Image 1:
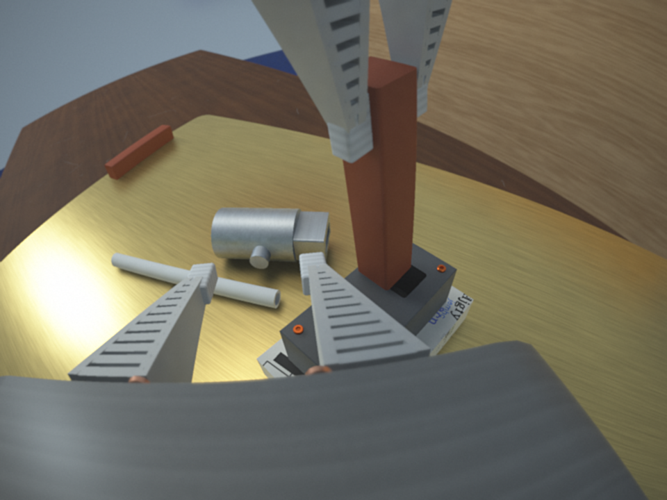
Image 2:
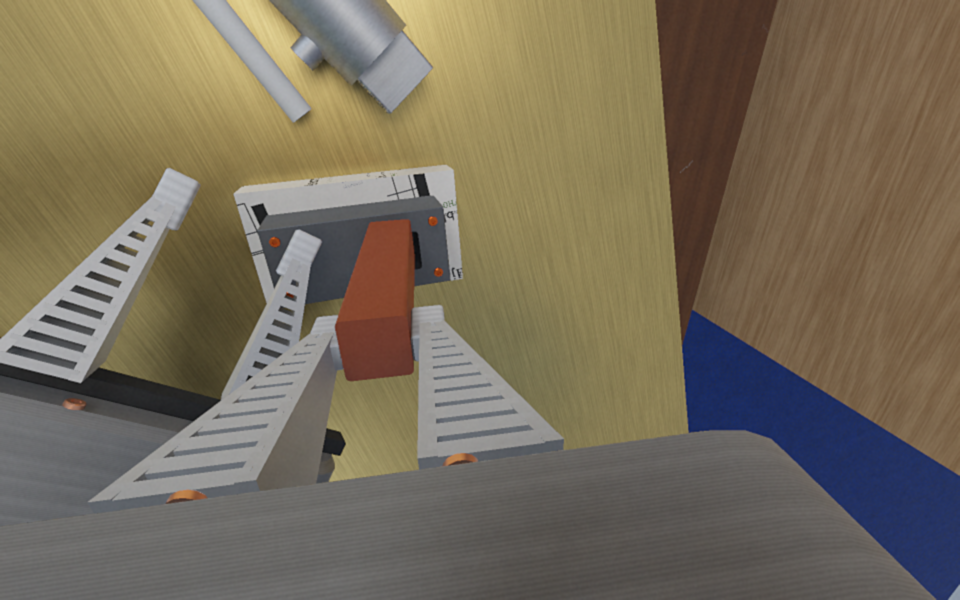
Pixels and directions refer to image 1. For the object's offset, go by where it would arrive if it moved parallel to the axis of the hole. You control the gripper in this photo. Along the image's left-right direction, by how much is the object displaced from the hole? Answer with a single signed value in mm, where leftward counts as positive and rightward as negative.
+7.4 mm
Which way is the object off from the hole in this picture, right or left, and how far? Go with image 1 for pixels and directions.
Left, 7.4 mm
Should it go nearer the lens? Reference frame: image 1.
Yes
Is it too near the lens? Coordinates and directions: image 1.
No
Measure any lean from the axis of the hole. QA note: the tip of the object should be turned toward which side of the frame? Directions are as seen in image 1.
Left
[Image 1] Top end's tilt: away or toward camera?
toward
